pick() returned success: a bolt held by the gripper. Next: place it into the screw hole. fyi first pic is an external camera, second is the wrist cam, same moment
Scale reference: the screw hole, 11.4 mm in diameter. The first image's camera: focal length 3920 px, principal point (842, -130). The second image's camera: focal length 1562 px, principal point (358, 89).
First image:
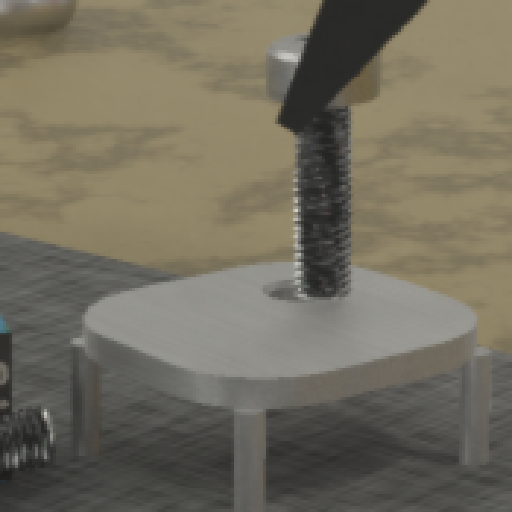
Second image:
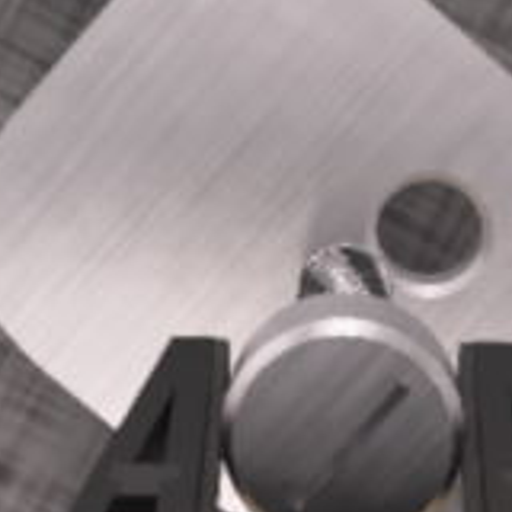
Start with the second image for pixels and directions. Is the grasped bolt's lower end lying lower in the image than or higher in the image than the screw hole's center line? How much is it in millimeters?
5.2 mm lower
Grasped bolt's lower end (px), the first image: (322, 294)
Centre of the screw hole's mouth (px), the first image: (302, 290)
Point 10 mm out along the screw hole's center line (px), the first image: (302, 233)
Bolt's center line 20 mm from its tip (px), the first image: (323, 178)
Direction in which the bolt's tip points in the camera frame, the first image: [-0.03, 0.98, 0.18]
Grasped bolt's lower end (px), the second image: (345, 288)
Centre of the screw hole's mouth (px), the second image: (429, 235)
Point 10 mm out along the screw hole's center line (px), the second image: (434, 259)
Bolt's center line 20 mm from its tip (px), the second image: (344, 348)
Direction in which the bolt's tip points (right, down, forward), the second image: [0.00, -0.15, 0.99]
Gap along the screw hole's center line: 2.1 mm
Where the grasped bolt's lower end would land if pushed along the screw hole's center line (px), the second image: (345, 283)
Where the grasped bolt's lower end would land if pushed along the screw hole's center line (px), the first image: (322, 306)
